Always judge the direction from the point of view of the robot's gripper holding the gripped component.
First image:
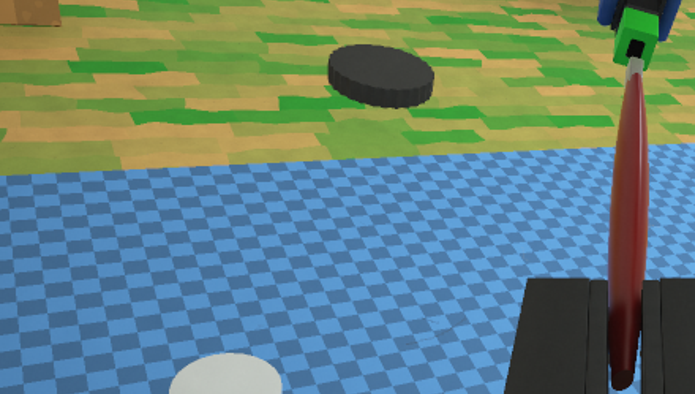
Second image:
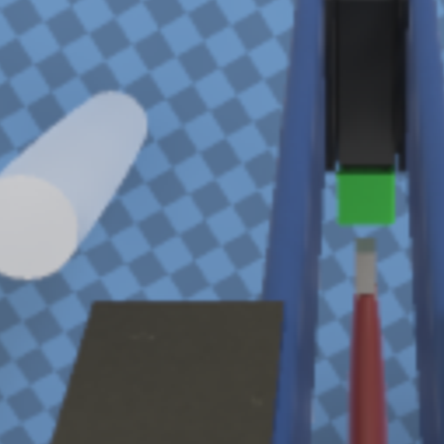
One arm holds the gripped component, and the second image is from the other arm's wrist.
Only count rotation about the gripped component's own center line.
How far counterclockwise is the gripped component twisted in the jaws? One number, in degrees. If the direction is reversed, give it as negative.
-16
